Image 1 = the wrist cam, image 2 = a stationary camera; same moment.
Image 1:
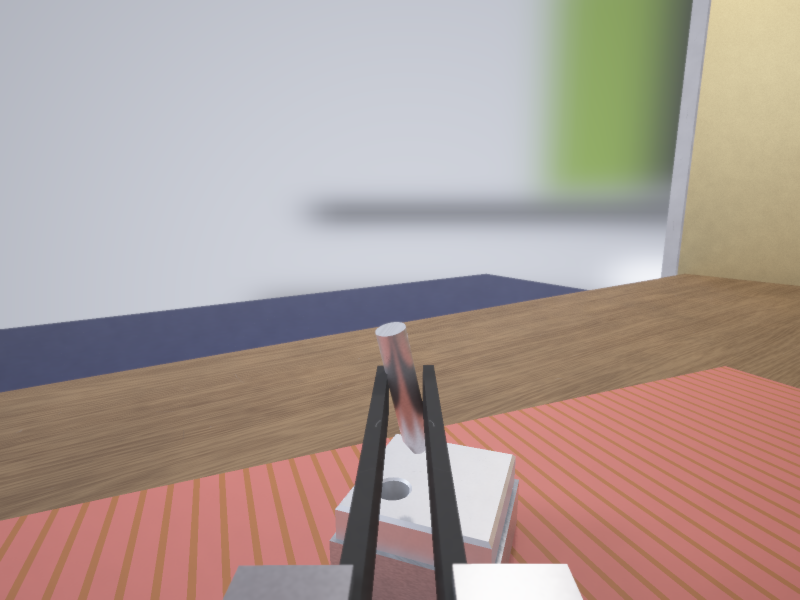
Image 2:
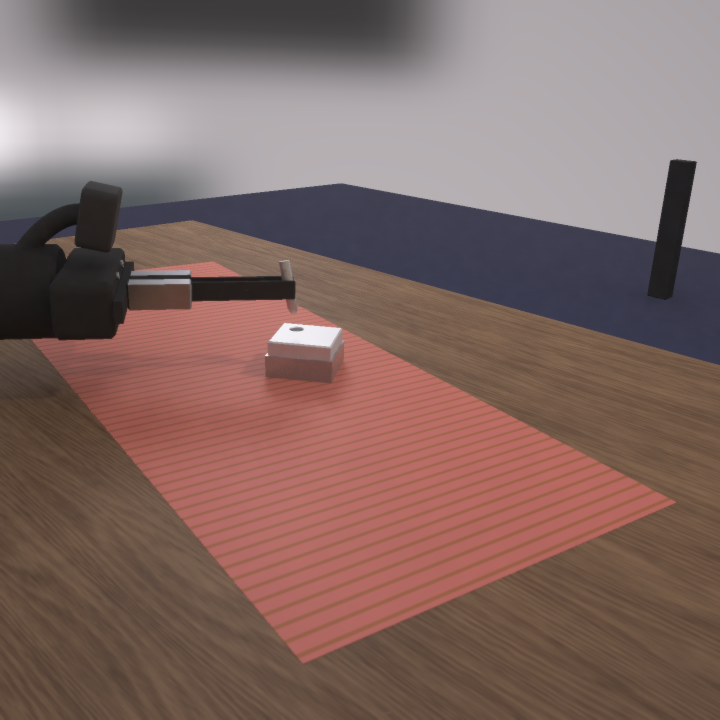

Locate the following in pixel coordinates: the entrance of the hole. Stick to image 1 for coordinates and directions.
(393, 488)
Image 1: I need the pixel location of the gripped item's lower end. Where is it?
(418, 449)
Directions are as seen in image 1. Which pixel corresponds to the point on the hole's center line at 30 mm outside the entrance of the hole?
(391, 395)
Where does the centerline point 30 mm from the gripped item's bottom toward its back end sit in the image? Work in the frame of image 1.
(397, 359)
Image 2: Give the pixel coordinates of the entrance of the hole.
(296, 329)
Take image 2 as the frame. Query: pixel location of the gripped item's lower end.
(293, 313)
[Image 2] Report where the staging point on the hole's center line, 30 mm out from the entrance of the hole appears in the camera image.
(296, 290)
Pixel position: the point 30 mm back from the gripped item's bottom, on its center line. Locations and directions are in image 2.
(286, 273)
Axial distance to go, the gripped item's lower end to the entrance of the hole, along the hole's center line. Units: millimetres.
14.6 mm
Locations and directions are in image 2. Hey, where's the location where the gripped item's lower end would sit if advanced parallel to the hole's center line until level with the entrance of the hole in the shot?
(293, 332)
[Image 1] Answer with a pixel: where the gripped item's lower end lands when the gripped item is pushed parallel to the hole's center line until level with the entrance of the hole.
(418, 494)
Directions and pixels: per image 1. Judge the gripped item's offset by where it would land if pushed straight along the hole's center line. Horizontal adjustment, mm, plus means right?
-7.6 mm
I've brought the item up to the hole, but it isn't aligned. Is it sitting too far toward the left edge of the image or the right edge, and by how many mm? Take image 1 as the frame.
The right edge, 7.6 mm
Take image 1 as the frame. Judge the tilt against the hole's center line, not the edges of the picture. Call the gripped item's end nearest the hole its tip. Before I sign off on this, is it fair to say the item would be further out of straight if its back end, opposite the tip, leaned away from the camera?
No
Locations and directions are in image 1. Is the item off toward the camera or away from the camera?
toward the camera
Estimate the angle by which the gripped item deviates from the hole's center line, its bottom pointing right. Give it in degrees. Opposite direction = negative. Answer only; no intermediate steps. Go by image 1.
11
